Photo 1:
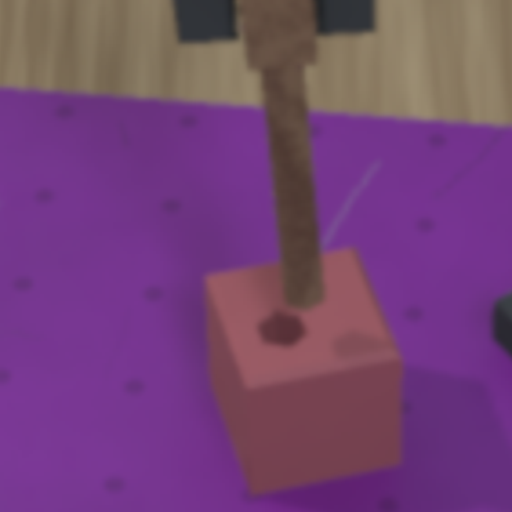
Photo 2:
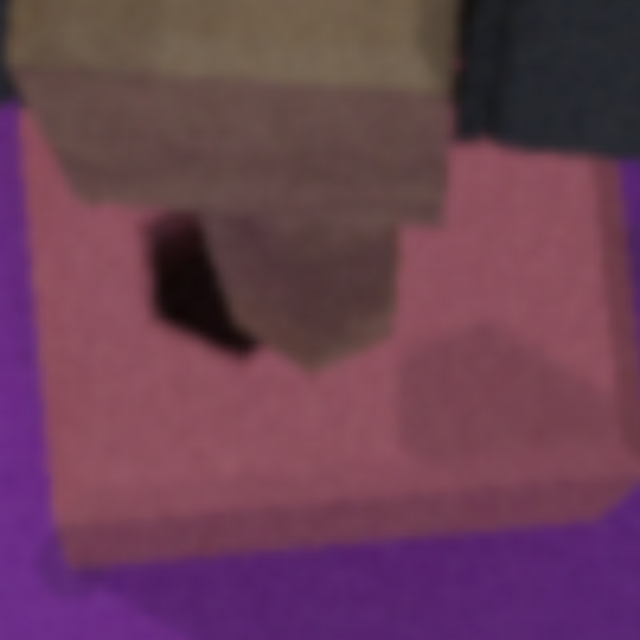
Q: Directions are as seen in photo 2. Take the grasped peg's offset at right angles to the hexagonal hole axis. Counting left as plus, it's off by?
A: -3.9 mm
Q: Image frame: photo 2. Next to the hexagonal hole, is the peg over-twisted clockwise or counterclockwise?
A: clockwise
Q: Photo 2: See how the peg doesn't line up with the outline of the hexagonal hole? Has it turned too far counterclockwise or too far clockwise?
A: clockwise
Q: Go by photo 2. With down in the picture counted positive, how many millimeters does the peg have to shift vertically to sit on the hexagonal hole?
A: -2.7 mm
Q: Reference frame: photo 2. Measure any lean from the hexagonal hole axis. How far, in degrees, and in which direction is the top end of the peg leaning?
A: 3° to the left
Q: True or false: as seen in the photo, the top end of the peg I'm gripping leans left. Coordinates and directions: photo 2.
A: True
